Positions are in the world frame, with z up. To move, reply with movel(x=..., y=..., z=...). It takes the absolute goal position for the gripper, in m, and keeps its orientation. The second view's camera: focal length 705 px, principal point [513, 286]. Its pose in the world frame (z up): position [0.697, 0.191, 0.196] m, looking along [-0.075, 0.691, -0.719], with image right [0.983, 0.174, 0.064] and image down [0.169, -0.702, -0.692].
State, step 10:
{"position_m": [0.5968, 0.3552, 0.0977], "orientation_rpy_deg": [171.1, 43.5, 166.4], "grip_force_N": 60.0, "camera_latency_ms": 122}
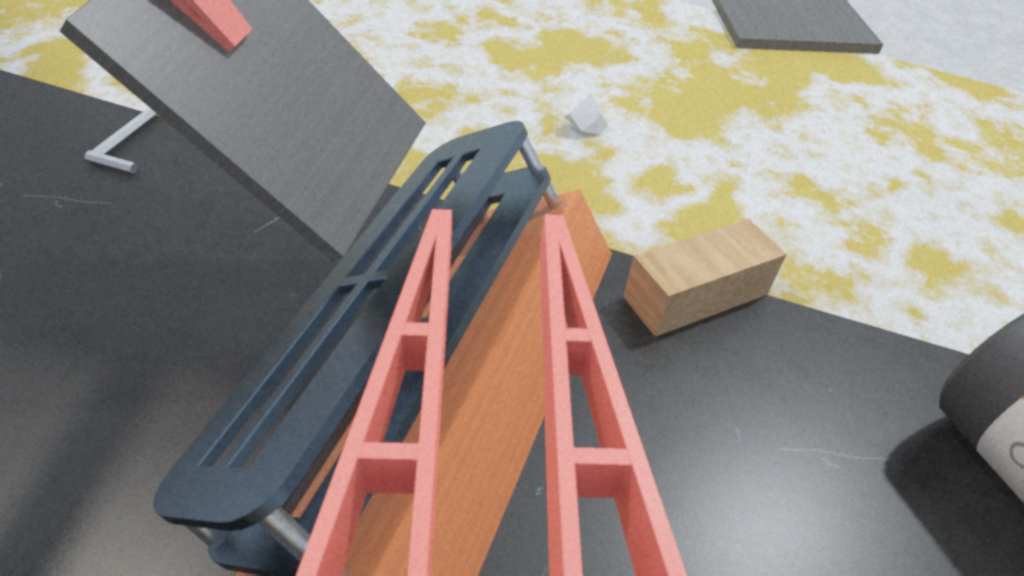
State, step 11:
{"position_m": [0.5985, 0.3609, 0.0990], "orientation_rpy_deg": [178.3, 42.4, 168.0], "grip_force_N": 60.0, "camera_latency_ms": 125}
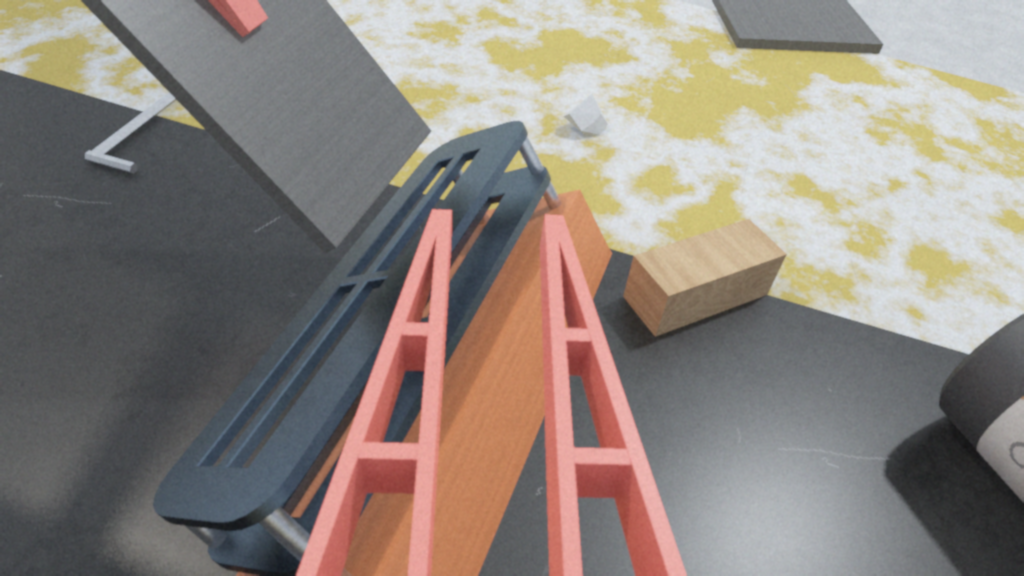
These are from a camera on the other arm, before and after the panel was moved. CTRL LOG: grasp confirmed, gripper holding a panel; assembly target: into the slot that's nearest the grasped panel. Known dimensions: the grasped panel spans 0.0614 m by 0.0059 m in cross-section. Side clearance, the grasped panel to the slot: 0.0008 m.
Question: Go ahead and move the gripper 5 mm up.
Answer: movel(x=0.5985, y=0.3609, z=0.1040)

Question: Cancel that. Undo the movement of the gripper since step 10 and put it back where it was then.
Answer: movel(x=0.5968, y=0.3552, z=0.0977)
